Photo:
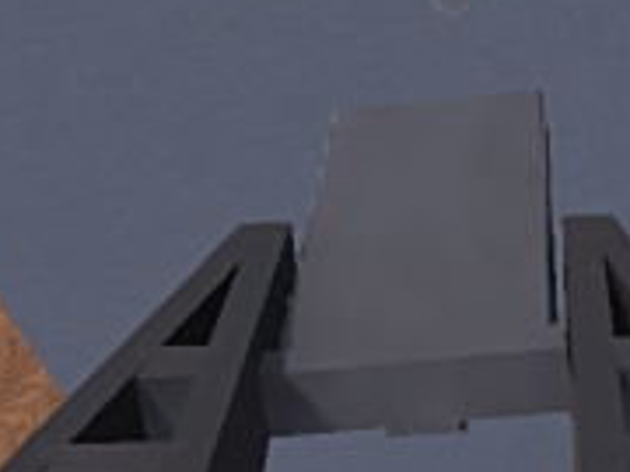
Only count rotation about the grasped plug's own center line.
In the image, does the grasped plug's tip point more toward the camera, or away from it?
Away
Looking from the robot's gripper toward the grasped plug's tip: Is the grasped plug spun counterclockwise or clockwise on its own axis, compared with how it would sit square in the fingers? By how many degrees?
Counterclockwise, 6 deg
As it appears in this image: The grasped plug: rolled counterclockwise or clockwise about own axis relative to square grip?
Counterclockwise
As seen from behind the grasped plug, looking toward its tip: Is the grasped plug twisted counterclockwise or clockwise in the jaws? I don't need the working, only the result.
Counterclockwise
